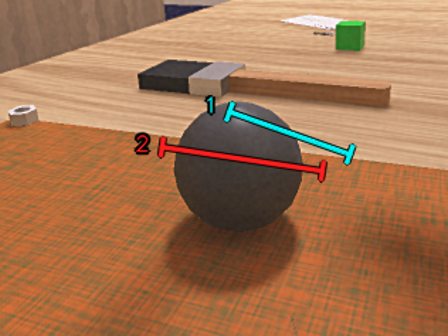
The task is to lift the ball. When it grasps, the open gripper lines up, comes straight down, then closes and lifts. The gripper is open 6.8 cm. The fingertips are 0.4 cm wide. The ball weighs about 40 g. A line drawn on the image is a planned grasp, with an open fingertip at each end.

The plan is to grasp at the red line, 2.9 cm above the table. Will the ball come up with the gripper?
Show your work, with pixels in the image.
Open fingertips: (162, 147) and (322, 170)
Way in: clear.
The fingers overlap it by 2.1 cm from their tips.
Width at the pads: 4.9 cm
Once gripped, the pads press on it about 10° from head-on.
Weight: about 40 g
Center of mass: (238, 165), 0.2 cm horizontally from the middle of where it's gripped
The pads can hold that.
Answer: Yes.
